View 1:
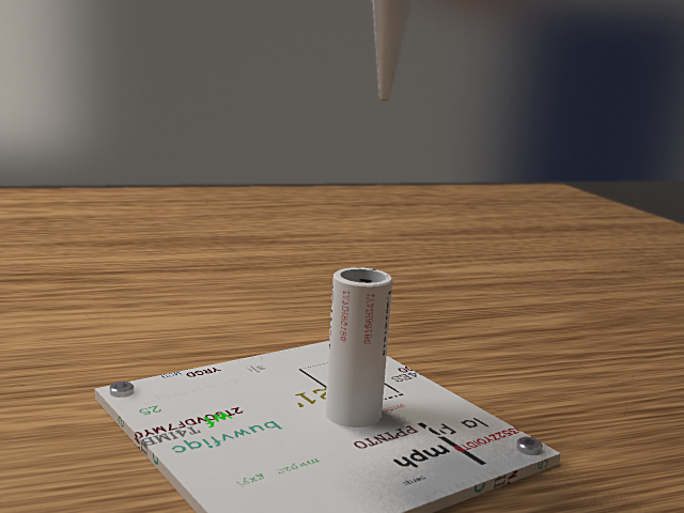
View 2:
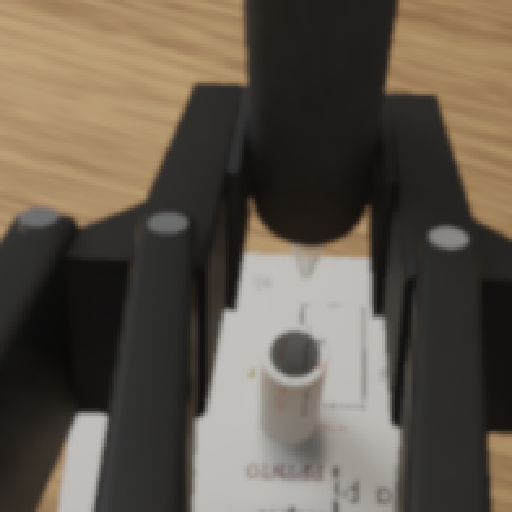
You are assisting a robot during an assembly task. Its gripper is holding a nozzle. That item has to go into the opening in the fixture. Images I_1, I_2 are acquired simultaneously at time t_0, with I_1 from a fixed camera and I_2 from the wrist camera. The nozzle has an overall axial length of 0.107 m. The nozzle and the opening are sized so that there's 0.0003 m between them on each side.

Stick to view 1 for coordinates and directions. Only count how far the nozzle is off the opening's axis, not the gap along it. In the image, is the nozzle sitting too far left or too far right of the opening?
Right
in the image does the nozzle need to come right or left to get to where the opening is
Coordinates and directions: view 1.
left
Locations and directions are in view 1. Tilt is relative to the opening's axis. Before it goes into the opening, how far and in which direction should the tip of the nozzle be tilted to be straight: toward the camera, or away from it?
4° toward the camera
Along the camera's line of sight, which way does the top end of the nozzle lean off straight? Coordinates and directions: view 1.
Toward the camera
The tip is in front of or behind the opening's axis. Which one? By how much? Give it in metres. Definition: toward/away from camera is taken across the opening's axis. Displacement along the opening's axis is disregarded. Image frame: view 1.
In front, 0.003 m
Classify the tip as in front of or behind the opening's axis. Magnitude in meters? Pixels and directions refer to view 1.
In front, 0.003 m
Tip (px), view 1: (384, 99)
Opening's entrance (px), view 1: (363, 275)
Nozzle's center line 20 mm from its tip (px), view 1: (391, 11)
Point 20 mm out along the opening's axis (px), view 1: (368, 198)
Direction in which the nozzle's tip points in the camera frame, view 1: [-0.06, 0.94, 0.33]
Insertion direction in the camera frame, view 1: [-0.06, 0.96, 0.27]
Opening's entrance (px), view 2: (295, 353)
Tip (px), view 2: (306, 273)
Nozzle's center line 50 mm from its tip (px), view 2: (313, 132)
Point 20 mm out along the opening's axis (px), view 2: (300, 314)
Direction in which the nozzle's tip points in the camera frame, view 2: [-0.04, 0.50, 0.86]
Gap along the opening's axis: 0.044 m
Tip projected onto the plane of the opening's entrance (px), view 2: (294, 367)
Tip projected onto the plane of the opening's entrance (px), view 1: (370, 279)
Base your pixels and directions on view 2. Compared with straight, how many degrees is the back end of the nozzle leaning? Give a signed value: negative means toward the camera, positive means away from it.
-3°
